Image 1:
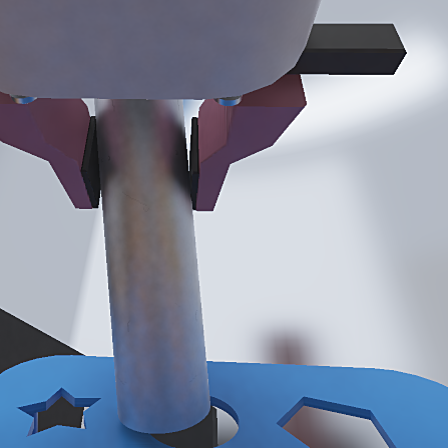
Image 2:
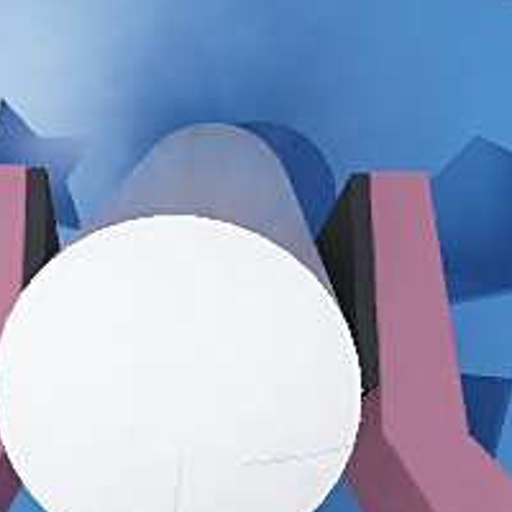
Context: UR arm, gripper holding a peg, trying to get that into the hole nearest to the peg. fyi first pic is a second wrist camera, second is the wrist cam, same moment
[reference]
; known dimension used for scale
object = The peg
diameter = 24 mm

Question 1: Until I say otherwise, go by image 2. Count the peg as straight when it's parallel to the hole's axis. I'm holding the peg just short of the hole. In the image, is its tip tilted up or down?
Down

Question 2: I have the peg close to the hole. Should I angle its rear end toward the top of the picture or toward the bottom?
Bottom

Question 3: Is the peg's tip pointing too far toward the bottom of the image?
Yes

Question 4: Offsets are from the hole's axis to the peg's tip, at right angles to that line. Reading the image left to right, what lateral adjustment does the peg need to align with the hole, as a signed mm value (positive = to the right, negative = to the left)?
+7.0 mm

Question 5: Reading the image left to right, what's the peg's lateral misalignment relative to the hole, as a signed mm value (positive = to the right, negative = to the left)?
-7.0 mm

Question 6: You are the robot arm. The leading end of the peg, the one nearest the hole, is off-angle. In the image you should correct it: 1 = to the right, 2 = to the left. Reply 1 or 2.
2

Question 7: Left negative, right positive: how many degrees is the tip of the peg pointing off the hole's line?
4°

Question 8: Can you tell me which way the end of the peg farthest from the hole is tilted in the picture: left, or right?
Left
